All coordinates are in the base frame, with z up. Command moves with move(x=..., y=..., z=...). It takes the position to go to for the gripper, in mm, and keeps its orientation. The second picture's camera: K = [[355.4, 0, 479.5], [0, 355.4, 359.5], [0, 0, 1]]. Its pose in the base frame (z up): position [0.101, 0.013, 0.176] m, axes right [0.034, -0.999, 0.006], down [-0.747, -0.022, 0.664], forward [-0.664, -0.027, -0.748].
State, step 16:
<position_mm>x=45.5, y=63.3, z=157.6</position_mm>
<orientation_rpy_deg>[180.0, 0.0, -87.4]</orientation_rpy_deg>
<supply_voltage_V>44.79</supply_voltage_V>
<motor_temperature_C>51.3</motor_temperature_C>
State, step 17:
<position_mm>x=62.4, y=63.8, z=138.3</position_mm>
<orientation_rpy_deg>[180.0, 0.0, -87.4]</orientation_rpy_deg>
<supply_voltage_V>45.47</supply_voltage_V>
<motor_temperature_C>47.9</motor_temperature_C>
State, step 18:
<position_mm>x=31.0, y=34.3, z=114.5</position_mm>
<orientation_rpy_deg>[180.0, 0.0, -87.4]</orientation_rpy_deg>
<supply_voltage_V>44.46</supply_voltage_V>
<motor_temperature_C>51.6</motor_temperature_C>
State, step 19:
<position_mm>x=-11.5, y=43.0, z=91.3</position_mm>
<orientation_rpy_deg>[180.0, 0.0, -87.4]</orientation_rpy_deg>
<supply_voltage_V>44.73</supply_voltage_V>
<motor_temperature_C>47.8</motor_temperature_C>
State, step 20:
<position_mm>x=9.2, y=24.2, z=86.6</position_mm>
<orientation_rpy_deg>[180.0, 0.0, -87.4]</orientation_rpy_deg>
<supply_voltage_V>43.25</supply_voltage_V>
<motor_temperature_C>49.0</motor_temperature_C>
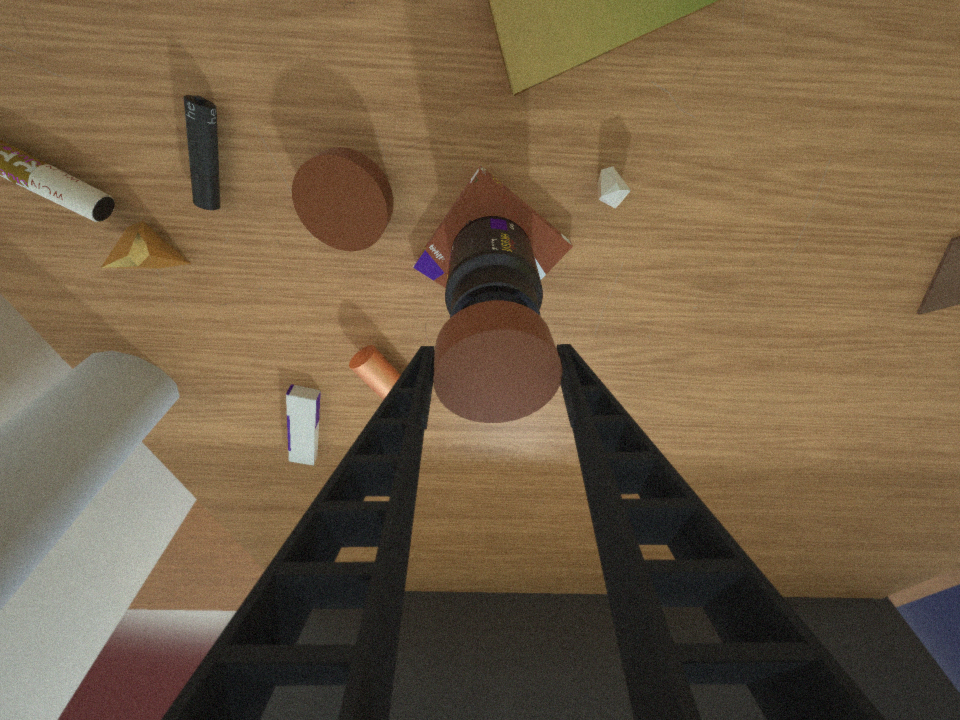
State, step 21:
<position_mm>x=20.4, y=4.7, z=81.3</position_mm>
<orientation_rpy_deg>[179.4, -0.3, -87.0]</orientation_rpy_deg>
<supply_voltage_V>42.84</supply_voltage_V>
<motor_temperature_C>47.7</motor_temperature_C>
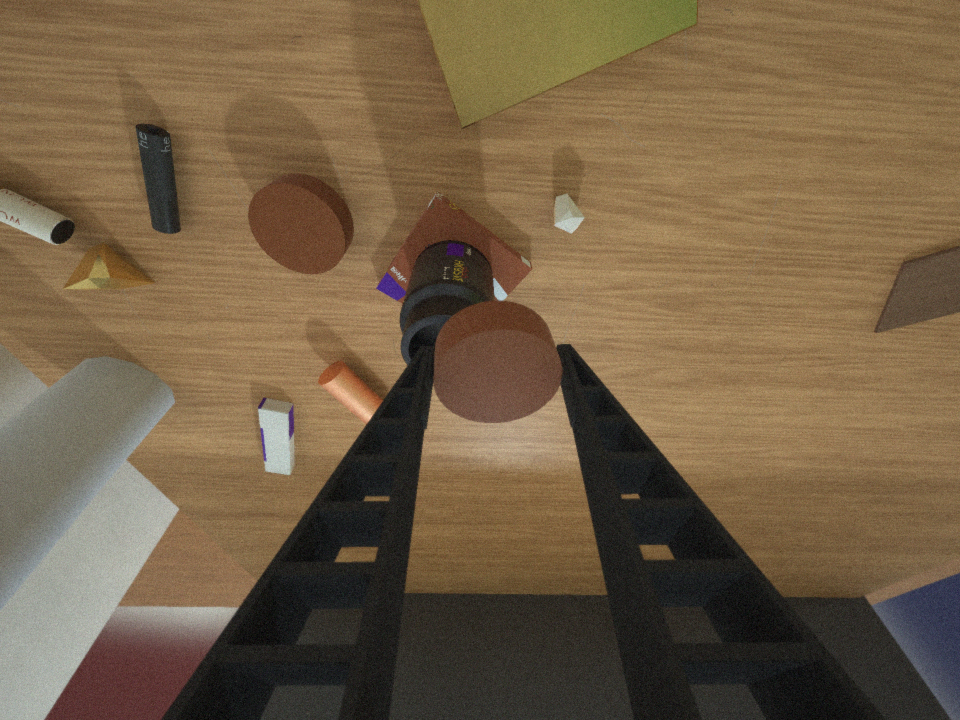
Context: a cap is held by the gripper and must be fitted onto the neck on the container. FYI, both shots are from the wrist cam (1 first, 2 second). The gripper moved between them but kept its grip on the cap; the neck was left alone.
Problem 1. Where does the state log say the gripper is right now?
x=20.4, y=4.7, z=81.3
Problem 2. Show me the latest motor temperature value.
47.7 C
